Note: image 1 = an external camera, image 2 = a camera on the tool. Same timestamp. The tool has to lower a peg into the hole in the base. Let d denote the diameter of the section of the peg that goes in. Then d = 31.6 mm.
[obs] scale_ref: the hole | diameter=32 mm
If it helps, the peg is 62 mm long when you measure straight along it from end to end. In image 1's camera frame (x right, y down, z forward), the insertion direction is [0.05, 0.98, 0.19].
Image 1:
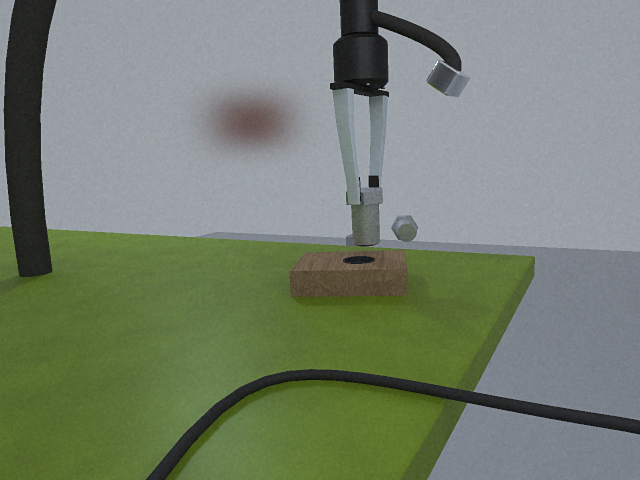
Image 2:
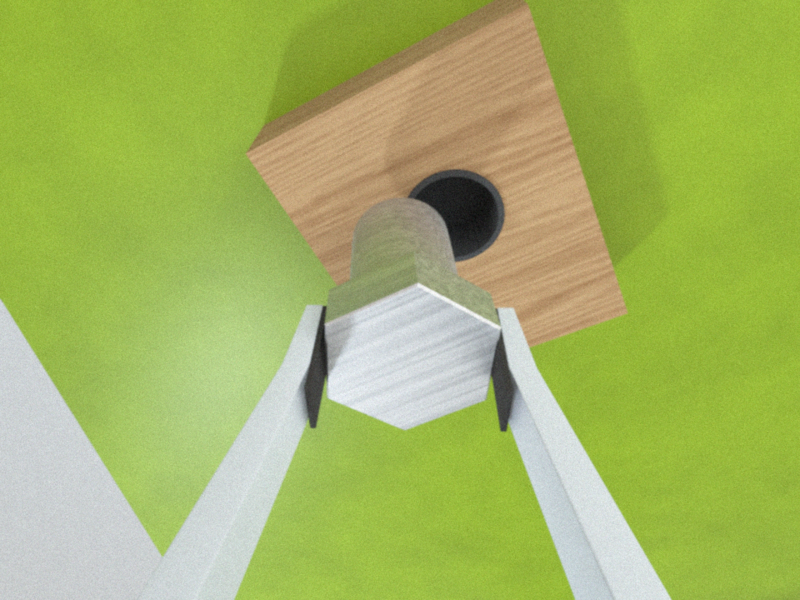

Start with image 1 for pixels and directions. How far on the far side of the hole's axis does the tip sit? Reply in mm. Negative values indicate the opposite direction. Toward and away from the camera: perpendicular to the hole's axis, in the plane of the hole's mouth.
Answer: 16.0
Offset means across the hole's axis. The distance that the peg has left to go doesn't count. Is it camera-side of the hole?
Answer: No.
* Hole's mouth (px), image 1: [358, 259]
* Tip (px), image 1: [366, 243]
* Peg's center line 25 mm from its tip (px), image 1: [365, 222]
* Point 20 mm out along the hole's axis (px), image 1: [358, 241]
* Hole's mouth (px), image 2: [453, 219]
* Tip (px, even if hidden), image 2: [400, 239]
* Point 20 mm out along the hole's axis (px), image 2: [457, 248]
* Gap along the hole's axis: 14.8 mm
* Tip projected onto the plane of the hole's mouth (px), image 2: [400, 218]
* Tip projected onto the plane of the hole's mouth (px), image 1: [367, 256]
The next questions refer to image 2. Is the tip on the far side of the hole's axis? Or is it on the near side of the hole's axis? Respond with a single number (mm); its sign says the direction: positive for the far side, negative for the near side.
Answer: -1.8
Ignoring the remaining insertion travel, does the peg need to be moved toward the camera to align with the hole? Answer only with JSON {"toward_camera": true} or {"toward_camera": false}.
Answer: {"toward_camera": false}
